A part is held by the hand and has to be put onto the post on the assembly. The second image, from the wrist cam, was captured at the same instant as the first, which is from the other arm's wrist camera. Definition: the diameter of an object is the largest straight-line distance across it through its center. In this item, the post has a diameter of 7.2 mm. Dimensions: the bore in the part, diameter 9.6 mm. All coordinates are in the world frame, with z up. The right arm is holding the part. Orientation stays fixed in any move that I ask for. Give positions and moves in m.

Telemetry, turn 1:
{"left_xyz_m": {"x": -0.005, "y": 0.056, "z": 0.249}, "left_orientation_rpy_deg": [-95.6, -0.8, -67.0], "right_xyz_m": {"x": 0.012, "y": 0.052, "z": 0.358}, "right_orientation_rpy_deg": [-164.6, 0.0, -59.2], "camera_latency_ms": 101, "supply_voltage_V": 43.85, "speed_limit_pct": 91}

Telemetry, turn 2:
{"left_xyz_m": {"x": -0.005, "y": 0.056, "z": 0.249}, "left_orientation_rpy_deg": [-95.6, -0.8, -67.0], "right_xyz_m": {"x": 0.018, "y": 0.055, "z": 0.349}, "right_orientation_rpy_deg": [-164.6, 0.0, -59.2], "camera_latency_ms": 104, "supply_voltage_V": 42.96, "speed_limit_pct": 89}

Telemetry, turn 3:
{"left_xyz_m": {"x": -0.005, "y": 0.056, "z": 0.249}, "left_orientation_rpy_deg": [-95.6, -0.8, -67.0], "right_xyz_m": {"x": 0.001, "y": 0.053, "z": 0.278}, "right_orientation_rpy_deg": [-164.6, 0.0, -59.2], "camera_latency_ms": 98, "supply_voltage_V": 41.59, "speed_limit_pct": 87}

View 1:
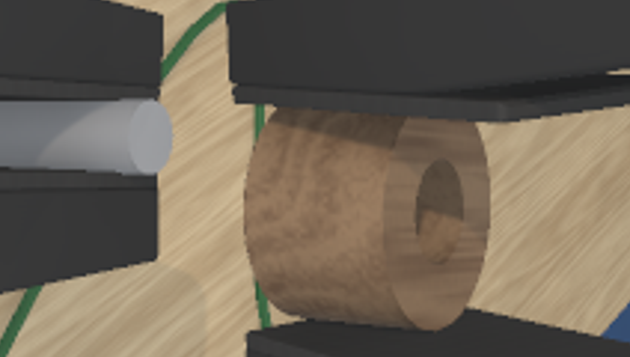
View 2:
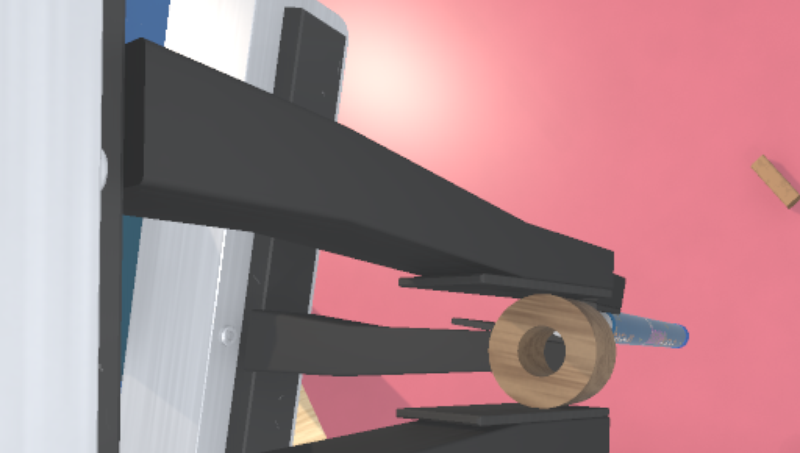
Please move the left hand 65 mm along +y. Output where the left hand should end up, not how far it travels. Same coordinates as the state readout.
{"x": -0.005, "y": 0.121, "z": 0.249}

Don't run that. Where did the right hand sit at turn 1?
{"x": 0.012, "y": 0.052, "z": 0.358}
